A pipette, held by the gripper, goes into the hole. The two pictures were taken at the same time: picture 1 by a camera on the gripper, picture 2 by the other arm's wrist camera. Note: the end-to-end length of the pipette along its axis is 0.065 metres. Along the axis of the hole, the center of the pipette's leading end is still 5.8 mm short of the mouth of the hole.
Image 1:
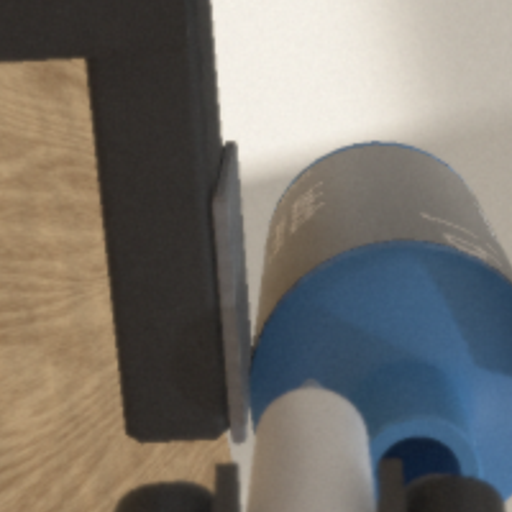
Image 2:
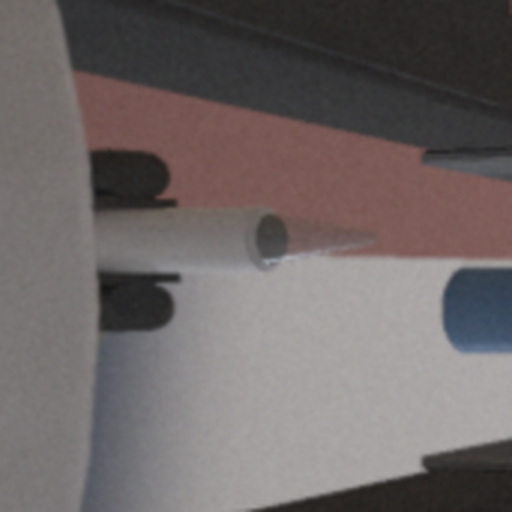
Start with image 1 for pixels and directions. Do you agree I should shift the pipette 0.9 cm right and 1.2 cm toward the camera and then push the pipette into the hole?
No. That move goes the wrong way. Tilt the pipette's rear end 4° away from the camera, pivoting on its tip. Shift the pipette 0.9 cm right and 1.2 cm away from the camera. Then push it straight in.
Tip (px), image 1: [311, 386]
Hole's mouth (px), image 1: [418, 476]
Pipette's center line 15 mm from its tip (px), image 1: [311, 436]
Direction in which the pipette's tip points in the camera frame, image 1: [-0.01, -0.19, 0.98]
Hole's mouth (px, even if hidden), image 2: [463, 310]
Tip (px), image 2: [377, 237]
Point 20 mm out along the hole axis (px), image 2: [342, 310]
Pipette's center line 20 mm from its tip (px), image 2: [243, 239]
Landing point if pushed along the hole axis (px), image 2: [415, 237]
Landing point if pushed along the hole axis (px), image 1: [311, 365]
